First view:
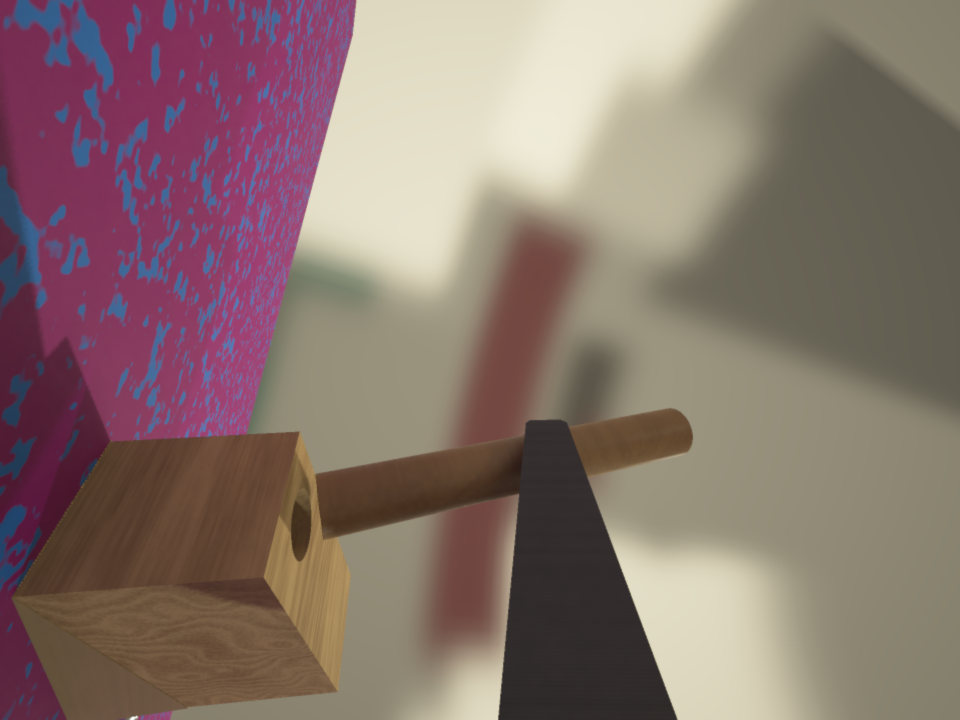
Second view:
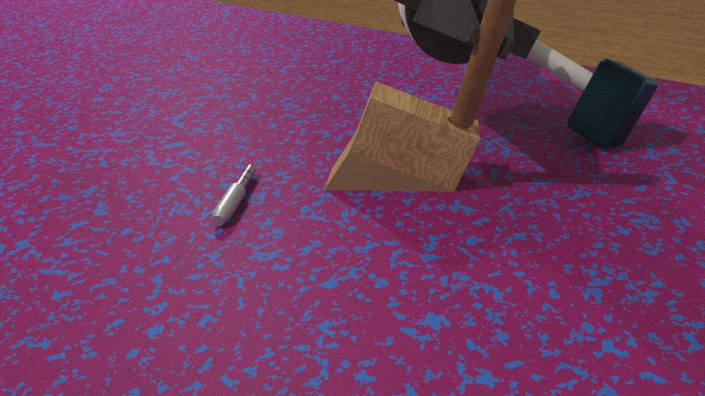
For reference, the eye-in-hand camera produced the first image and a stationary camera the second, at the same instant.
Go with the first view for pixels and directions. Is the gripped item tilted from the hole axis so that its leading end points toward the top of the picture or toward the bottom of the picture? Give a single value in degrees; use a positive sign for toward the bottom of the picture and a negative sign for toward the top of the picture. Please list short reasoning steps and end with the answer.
Leading end at (319, 506)
50 mm back along its center line: (538, 460)
If it were straight, that would be at (564, 490)
The difference has a component of 34.4 px toward the top of the picture
At about 4.59 px/mm, that's 34.4 / 4.59 = 7.5 mm
Its back end leans asin(7.5 / 50) = 9° that way, so its leading end points toward the bottom of the picture
So: +9
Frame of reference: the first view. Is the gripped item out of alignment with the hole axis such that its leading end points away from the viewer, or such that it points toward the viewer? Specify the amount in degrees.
15° toward
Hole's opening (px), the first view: (302, 524)
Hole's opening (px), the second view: (458, 122)
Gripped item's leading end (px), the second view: (461, 120)
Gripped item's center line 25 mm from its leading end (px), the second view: (474, 84)
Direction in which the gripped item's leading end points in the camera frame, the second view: [-0.15, 0.70, 0.70]
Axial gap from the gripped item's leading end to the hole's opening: 3.0 mm
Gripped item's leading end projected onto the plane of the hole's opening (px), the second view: (459, 125)
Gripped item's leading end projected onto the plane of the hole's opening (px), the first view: (304, 507)
